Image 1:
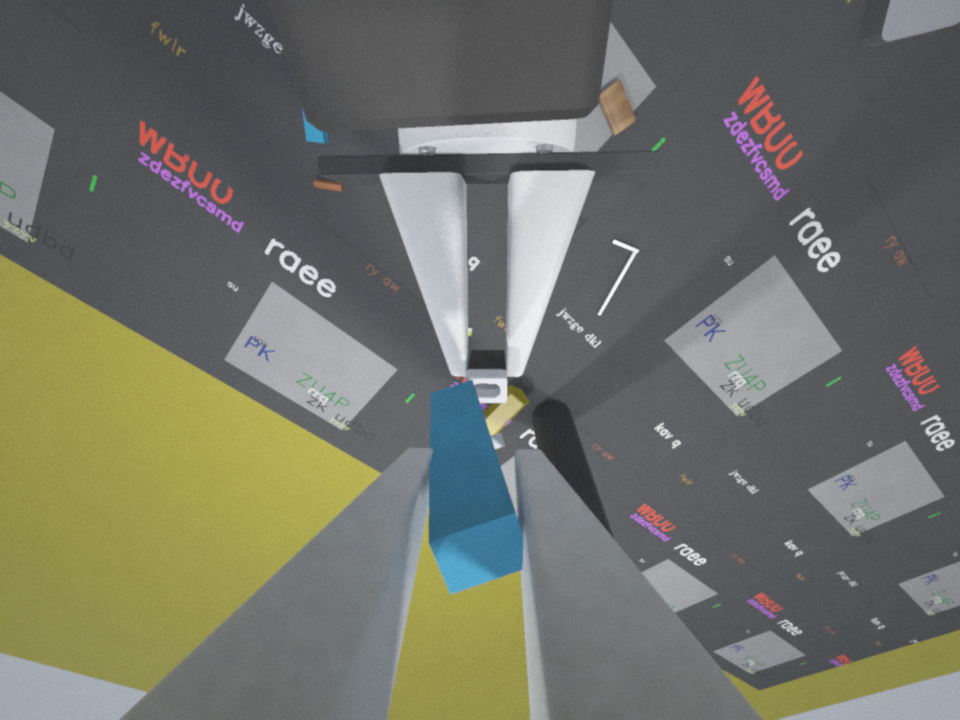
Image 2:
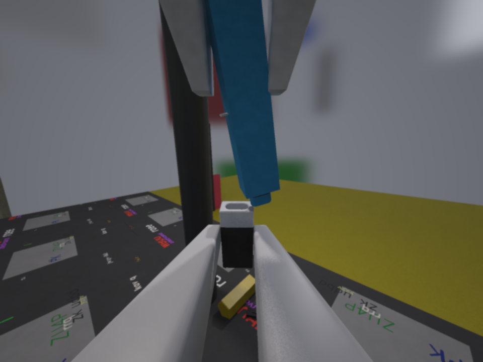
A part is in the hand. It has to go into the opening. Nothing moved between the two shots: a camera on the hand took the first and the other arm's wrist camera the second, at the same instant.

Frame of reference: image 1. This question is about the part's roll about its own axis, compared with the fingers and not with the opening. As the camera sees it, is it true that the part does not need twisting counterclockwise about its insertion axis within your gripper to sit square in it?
Yes

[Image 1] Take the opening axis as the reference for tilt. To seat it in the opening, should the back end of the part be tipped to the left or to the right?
left

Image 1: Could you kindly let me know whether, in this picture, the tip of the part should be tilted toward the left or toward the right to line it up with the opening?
The tip should be tilted toward the right.

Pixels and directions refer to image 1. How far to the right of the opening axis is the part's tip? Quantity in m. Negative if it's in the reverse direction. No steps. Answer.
-0.0113

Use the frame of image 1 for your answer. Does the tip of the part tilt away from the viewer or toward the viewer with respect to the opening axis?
Away

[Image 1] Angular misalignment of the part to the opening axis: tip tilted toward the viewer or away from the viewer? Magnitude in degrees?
Away, 5.1°

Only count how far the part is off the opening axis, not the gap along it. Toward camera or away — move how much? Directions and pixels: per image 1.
2.3 mm toward the camera.

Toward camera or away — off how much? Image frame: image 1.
2.3 mm away from the camera.

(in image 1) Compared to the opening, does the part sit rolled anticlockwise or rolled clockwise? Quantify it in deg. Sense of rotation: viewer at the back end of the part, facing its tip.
Anticlockwise, 15.5°

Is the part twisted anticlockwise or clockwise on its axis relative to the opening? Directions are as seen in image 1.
Anticlockwise

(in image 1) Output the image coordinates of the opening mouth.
x=486, y=390

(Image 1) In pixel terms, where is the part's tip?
x=455, y=393

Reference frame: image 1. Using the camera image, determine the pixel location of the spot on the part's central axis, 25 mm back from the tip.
x=460, y=423

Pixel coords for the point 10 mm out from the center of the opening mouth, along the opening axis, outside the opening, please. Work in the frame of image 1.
x=485, y=402

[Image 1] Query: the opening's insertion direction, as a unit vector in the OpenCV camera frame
[0.04, -0.34, 0.94]

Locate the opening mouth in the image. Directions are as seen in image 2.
x=236, y=206

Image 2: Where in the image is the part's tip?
x=261, y=202

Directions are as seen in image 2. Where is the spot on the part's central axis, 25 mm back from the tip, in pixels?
x=253, y=152

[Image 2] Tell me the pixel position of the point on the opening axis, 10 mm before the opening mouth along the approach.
x=236, y=186

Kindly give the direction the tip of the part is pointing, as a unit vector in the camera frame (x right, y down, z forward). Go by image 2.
[0.17, 0.90, 0.41]

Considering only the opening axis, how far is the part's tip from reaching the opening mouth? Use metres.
0.0017 m

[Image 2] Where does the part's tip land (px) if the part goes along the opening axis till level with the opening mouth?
x=260, y=205

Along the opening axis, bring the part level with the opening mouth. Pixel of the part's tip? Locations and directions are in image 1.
x=455, y=391
